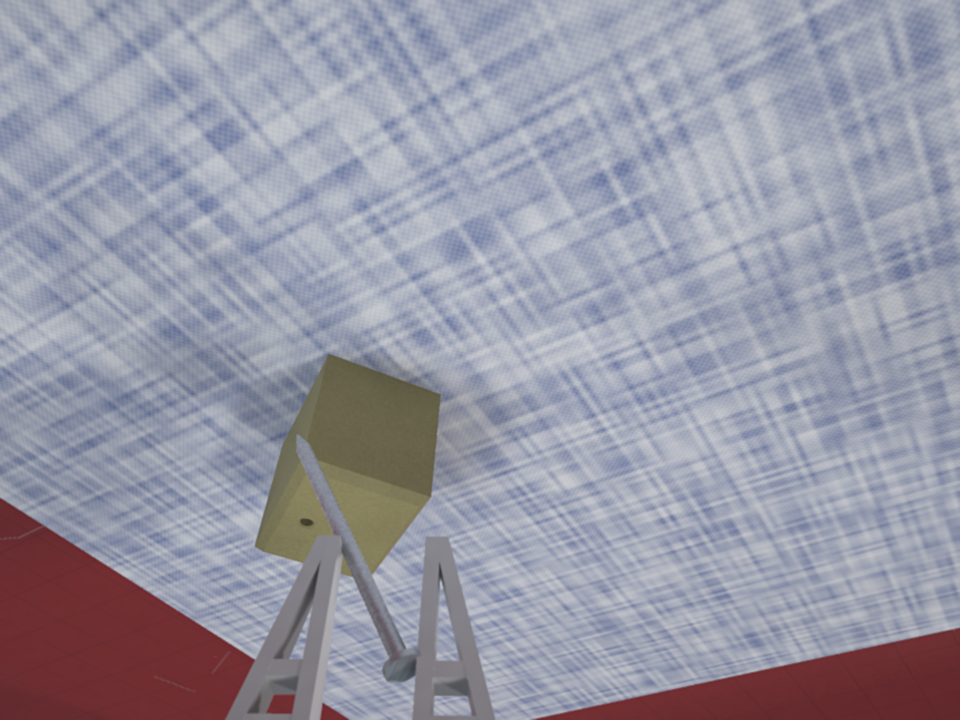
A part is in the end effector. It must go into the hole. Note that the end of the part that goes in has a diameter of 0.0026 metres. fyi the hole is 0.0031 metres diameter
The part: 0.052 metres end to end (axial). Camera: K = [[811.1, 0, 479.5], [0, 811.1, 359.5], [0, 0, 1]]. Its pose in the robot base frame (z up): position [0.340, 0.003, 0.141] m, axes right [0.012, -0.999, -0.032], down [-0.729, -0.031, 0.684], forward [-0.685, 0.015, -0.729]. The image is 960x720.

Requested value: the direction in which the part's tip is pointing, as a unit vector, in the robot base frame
[-0.10, 0.47, -0.88]
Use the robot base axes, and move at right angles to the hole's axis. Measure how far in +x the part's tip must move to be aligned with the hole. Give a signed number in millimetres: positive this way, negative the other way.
-43.2
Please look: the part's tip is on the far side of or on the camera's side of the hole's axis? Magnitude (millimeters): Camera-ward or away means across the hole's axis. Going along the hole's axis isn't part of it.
43.3 mm to the camera's side
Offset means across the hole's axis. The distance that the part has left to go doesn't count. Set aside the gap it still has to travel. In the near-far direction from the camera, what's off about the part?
It's too near the camera.
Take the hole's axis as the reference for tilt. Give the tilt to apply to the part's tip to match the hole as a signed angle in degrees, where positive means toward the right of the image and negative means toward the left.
+24.9°
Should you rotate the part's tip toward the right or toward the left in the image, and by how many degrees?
Toward the right, 24.9°
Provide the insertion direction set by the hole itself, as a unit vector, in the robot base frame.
[0.00, 0.00, -1.00]
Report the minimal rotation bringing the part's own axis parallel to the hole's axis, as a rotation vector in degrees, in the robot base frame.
[-28, -6, 0]
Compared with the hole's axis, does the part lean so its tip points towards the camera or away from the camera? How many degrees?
14.5 deg away
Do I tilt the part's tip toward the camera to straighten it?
Yes.
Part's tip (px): x=297, y=435
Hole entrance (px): x=306, y=523
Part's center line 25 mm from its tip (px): x=341, y=531
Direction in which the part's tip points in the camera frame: [-0.44, -0.54, 0.72]
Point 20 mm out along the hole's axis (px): x=288, y=603
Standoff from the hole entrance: 11.2 mm
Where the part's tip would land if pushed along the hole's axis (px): x=309, y=390
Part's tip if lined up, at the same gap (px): x=296, y=566
